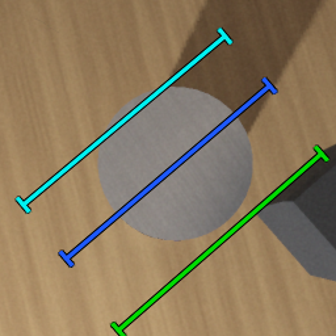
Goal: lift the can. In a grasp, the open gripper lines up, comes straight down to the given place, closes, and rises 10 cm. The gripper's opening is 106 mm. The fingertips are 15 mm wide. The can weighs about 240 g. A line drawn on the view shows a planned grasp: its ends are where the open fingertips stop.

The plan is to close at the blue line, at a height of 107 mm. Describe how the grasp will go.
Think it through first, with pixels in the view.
Open fingertips: (66, 258) and (269, 85)
Way in: clear.
The fingers overlap it by 27 mm from their tips.
Width at the pads: 52 mm
Once gripped, the pads press on it head-on.
Weight: about 240 g
Center of mass: (167, 183), 1 mm horizontally from the middle of where it's gripped
The pads can hold that.
Answer: It's held firmly, and lifts cleanly.
